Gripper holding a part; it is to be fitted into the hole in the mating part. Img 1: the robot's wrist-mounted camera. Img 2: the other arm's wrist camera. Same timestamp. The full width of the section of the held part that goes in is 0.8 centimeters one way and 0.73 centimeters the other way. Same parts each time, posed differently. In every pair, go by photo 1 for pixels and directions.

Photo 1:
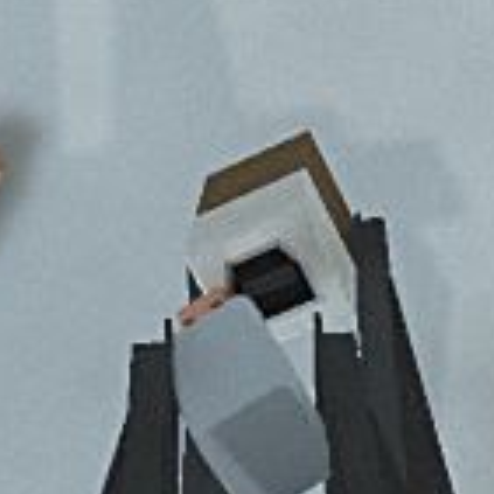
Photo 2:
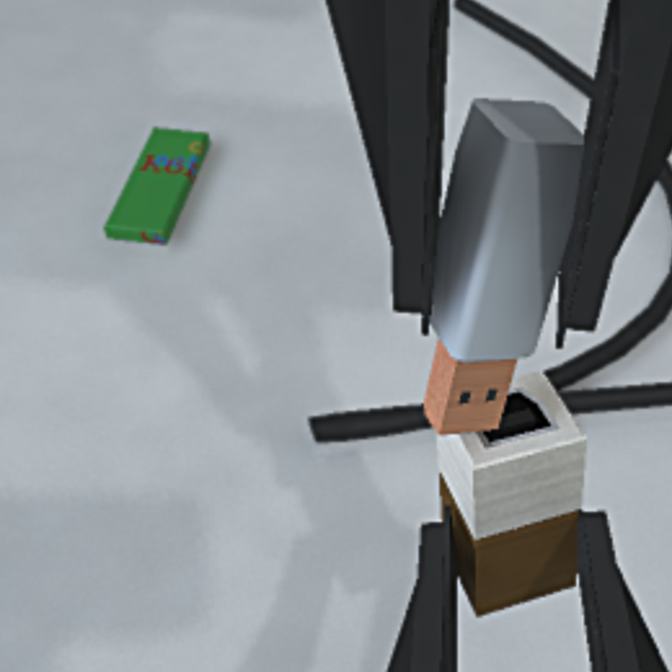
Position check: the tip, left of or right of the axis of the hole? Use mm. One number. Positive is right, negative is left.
-5.5
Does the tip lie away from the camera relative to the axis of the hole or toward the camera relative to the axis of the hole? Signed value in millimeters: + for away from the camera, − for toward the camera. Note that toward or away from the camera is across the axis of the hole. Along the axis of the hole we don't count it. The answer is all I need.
+4.8
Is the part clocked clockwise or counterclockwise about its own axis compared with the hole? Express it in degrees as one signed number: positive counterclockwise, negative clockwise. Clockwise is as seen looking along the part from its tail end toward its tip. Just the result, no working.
+4
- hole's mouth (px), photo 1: (269, 284)

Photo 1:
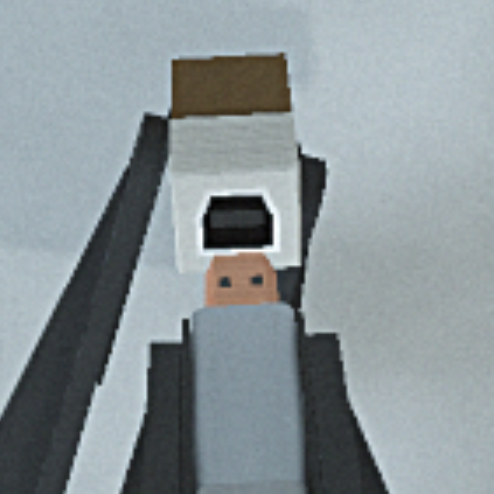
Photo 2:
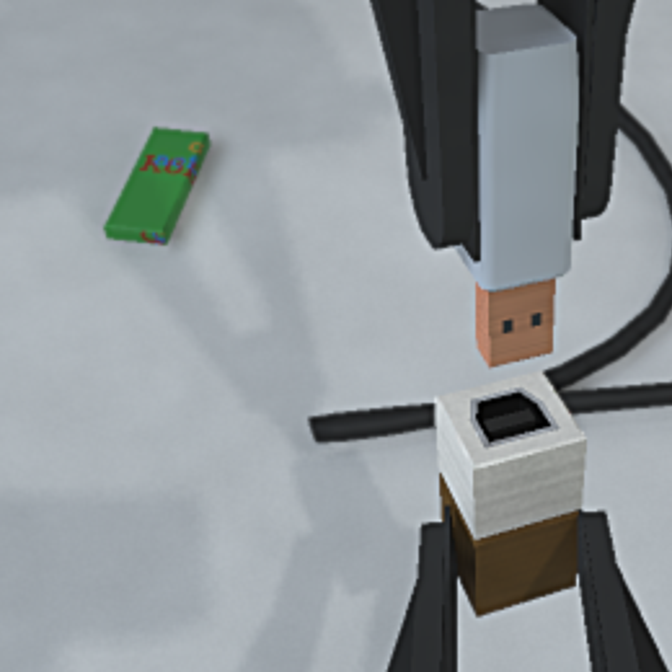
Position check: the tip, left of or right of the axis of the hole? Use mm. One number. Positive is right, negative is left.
0.0
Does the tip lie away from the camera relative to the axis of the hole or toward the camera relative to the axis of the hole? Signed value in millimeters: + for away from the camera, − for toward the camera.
0.0
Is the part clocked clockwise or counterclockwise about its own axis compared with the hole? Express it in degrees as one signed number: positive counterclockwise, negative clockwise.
0
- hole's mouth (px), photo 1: (237, 222)
